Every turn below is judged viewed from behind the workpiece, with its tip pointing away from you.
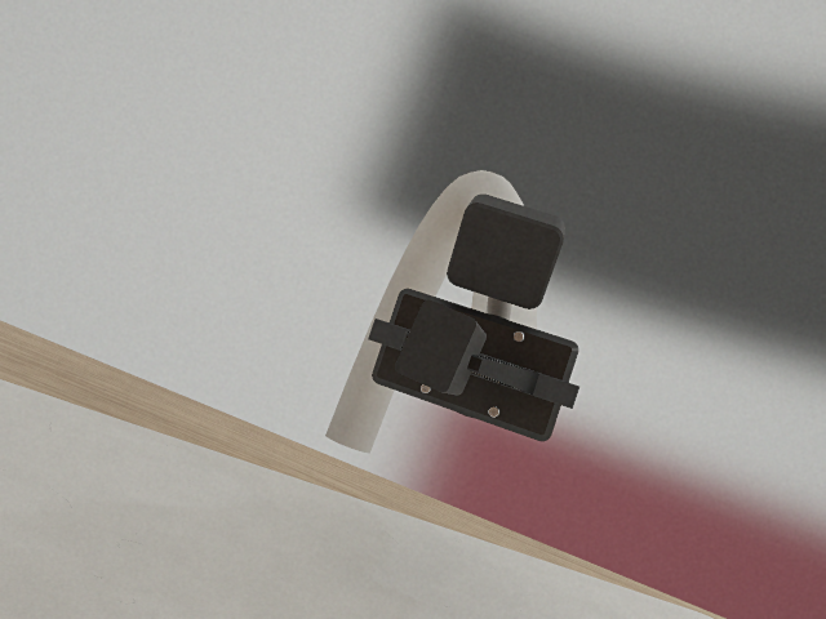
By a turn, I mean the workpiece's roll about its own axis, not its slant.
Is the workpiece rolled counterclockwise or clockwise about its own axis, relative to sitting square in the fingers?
counterclockwise
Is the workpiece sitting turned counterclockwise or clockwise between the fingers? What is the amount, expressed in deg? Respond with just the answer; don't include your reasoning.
counterclockwise, 5°
